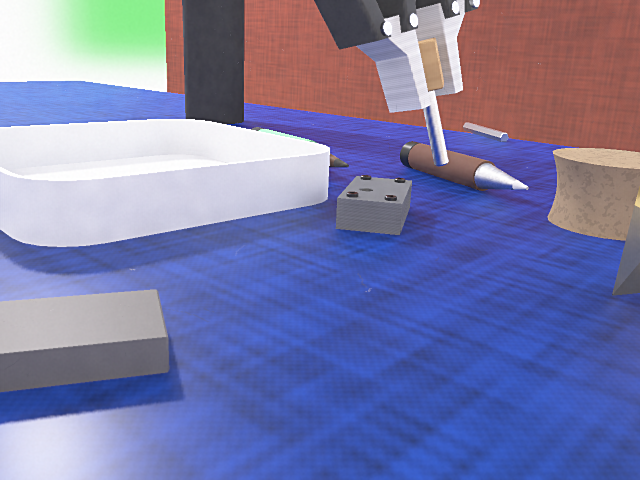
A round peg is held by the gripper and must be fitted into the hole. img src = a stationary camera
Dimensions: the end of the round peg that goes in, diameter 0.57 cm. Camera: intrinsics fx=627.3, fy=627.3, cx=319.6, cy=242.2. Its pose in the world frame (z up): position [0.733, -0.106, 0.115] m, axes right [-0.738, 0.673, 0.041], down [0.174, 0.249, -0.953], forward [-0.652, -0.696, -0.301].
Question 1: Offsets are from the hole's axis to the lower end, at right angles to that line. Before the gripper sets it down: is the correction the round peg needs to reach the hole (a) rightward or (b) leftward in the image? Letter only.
b
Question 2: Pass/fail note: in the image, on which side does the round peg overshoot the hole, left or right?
Right
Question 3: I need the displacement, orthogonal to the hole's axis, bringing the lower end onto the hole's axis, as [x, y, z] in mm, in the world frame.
[2.8, -37.8, 0.0]
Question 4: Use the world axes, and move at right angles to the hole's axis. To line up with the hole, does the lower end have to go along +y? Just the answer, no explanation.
No
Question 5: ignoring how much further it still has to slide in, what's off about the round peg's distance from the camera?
it's too close
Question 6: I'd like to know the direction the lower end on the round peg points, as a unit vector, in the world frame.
[-0.23, 0.18, -0.96]
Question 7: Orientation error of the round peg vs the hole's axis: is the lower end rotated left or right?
Right
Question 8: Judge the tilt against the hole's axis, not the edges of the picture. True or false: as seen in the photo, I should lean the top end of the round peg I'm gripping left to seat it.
False
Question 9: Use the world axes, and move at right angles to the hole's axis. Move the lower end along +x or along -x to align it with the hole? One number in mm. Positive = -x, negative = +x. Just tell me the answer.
-3
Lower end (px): (441, 164)
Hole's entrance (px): (366, 189)
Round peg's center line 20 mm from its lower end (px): (432, 116)
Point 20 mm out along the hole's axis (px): (369, 145)
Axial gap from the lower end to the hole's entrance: 17 mm
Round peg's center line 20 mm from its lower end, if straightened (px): (446, 114)
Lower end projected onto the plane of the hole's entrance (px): (437, 206)
